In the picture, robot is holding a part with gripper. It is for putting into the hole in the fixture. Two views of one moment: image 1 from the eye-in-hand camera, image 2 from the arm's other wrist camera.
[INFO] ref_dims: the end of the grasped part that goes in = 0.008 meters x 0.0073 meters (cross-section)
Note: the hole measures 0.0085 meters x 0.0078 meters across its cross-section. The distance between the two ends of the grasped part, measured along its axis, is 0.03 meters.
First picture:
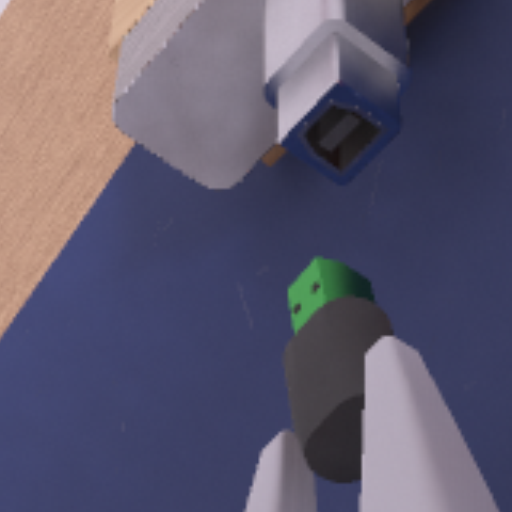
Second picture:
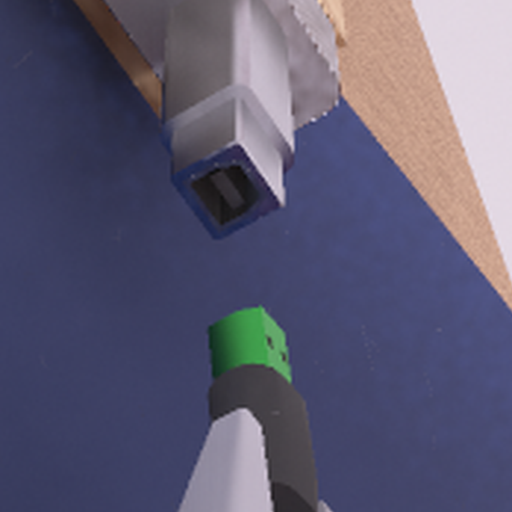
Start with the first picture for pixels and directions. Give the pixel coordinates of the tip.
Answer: (325, 287)
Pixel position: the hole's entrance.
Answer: (339, 135)
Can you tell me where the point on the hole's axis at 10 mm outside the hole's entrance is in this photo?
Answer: (341, 176)
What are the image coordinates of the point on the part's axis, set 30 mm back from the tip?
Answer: (355, 436)
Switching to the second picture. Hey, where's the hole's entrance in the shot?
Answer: (227, 192)
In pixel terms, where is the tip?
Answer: (248, 331)
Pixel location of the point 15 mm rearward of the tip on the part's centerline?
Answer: (259, 417)
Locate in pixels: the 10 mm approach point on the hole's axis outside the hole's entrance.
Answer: (227, 230)
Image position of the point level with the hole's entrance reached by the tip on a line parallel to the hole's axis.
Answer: (245, 181)
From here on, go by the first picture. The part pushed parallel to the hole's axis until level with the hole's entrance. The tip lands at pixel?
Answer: (320, 123)
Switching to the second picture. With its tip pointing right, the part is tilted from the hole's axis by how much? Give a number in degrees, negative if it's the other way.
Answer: -4.4
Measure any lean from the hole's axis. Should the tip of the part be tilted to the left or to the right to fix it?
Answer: The tip should be tilted to the right.
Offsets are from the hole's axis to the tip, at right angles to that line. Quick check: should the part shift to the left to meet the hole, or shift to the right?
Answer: It should shift to the left.
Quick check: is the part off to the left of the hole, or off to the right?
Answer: It's off to the right.
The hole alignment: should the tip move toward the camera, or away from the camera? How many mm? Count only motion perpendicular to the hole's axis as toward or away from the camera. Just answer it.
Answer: away, 1.9 mm
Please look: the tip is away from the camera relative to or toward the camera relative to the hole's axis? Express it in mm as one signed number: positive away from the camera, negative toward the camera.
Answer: -1.9
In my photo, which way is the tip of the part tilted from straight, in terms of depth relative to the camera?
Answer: Toward the camera
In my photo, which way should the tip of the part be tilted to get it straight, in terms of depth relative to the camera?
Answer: Away from the camera
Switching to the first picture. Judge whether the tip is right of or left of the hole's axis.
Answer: left
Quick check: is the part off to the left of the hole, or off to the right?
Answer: It's off to the left.
